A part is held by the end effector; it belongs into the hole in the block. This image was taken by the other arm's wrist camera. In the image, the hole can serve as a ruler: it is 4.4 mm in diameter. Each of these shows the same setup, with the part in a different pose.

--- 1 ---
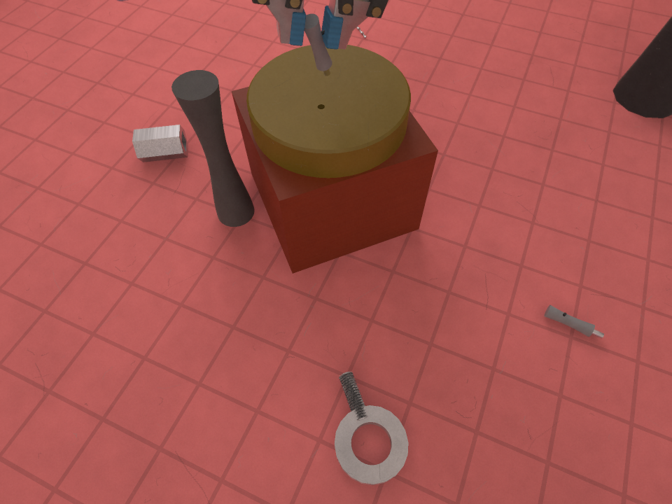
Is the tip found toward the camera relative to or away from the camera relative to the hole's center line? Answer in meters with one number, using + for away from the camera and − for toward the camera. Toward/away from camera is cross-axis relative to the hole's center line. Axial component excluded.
+0.0011

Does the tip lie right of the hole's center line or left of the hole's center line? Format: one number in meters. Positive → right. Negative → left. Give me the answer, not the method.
+0.0043

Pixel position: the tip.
(327, 73)

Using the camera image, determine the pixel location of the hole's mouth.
(321, 106)

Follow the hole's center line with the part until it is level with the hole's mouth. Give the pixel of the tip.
(328, 105)

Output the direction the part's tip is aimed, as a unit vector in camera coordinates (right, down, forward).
[0.20, 0.31, 0.93]

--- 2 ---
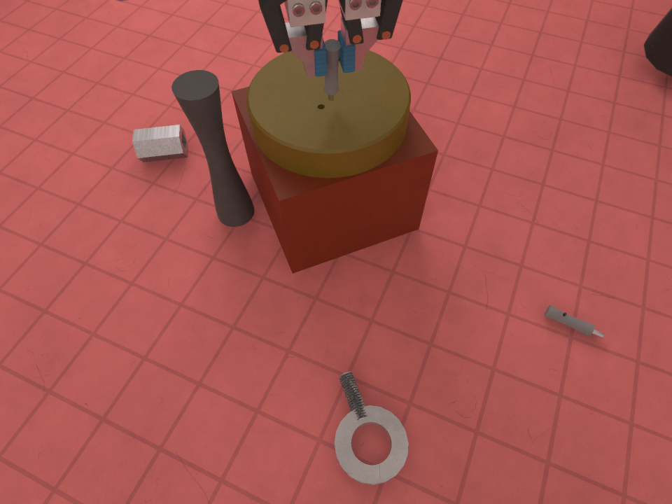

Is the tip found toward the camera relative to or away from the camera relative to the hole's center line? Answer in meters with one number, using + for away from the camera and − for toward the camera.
-0.0004

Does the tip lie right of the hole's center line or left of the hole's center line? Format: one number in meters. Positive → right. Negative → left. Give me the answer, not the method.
+0.0062

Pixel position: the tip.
(331, 98)

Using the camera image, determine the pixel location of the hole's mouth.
(321, 106)

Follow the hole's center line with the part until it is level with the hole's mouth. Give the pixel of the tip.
(331, 106)

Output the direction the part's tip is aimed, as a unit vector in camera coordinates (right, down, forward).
[-0.03, 0.43, 0.90]

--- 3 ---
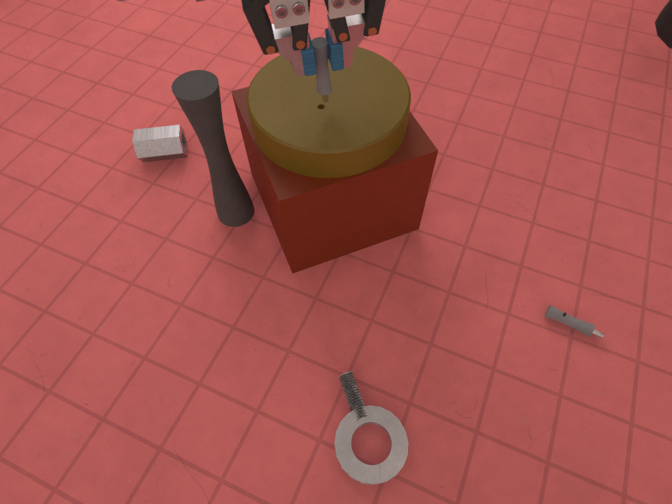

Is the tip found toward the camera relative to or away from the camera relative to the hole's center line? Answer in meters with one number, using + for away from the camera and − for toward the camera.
-0.0016

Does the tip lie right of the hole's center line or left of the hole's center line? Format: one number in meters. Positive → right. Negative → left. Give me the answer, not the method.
+0.0028

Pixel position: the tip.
(325, 100)

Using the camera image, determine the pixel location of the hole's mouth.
(321, 106)

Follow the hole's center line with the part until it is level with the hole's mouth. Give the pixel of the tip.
(325, 108)

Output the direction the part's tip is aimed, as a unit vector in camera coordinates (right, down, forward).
[0.06, 0.51, 0.86]

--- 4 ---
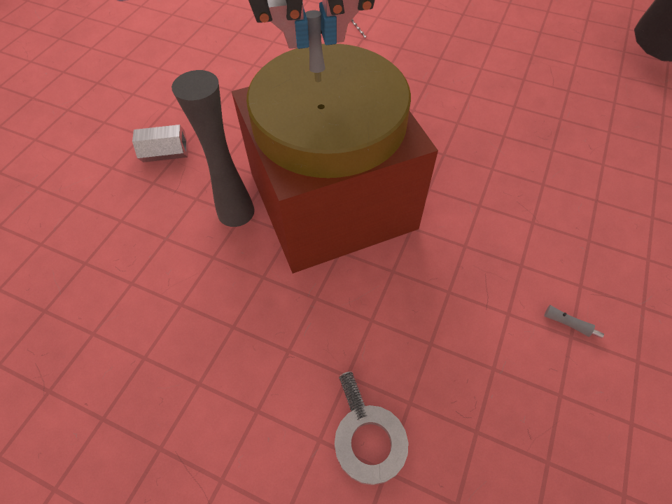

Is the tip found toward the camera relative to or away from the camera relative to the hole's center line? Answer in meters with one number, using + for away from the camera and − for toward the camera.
+0.0062

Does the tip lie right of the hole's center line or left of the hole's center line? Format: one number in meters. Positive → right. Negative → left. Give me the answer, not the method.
-0.0009

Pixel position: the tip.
(318, 80)

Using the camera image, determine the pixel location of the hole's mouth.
(321, 106)

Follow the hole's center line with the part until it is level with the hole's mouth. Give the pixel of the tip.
(319, 100)

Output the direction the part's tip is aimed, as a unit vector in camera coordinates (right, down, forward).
[0.05, 0.62, 0.78]
